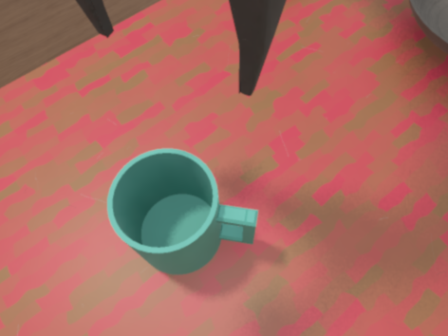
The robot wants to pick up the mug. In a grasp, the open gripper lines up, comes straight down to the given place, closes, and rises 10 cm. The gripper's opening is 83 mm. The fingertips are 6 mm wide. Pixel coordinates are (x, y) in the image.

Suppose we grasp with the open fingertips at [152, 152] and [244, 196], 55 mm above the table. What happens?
It slips out as the fingers close.
